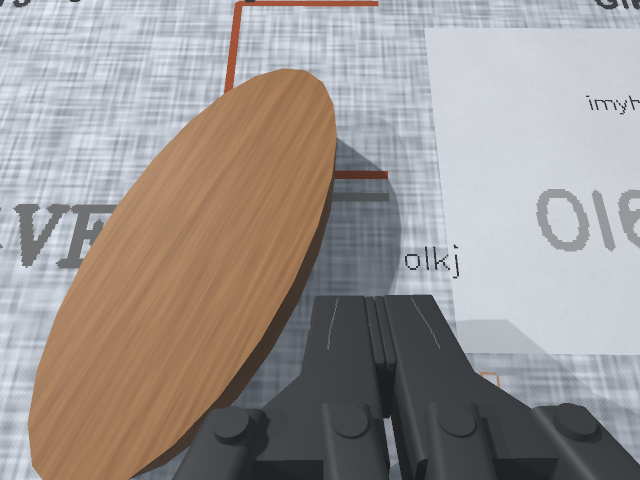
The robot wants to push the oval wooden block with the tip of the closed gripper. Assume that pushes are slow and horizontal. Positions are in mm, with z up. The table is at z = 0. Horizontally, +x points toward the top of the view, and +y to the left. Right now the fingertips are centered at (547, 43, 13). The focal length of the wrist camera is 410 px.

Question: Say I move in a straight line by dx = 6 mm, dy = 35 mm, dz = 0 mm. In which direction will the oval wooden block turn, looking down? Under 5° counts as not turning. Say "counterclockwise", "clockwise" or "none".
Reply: clockwise
